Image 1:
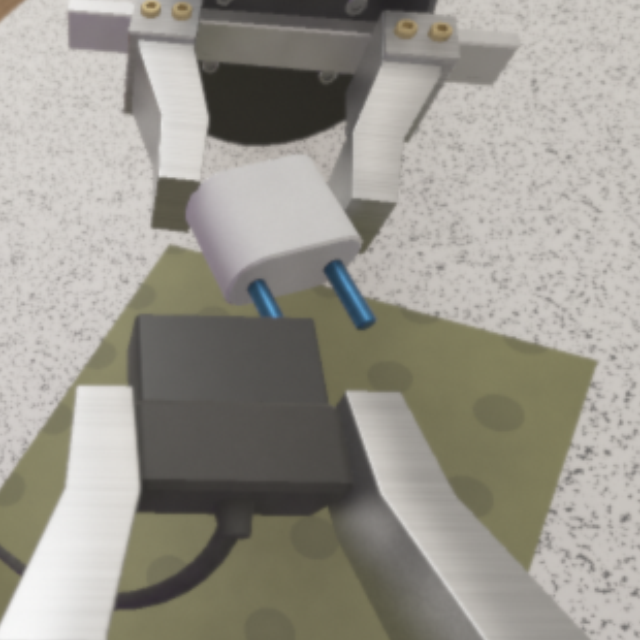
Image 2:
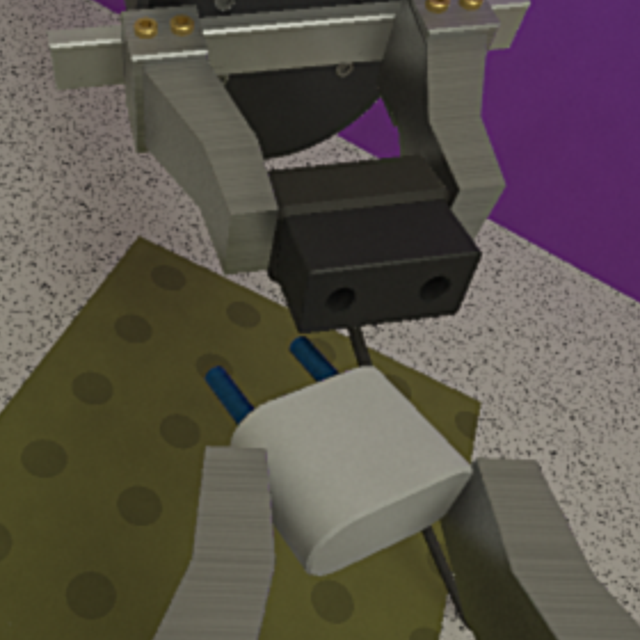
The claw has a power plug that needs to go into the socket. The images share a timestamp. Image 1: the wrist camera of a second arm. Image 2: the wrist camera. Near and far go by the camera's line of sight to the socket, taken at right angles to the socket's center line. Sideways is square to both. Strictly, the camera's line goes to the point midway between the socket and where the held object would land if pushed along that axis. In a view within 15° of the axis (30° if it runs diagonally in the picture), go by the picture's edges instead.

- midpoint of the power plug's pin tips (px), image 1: (328, 336)
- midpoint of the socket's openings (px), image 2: (387, 295)
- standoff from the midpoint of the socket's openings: 5.2 mm
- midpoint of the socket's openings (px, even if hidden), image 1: (215, 336)

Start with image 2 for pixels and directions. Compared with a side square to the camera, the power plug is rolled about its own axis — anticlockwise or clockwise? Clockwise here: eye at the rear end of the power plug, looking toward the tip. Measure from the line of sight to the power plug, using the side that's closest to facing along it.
clockwise
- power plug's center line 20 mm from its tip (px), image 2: (312, 426)
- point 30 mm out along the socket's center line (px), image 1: (203, 219)

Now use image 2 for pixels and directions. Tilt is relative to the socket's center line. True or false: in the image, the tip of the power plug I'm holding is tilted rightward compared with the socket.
False

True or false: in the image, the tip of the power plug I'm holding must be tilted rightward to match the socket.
True

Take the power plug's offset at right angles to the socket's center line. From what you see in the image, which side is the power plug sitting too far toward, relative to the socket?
The left
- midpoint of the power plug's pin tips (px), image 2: (256, 358)
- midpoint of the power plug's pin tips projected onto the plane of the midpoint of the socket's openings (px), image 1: (332, 357)
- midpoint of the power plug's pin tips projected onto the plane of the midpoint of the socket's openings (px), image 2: (250, 340)
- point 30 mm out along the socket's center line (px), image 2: (449, 407)

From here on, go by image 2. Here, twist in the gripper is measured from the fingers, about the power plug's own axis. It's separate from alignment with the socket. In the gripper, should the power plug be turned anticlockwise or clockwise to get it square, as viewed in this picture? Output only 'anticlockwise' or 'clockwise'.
clockwise

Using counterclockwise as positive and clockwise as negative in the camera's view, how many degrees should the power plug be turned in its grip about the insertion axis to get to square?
-3°

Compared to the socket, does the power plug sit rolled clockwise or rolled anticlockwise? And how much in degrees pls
1° clockwise
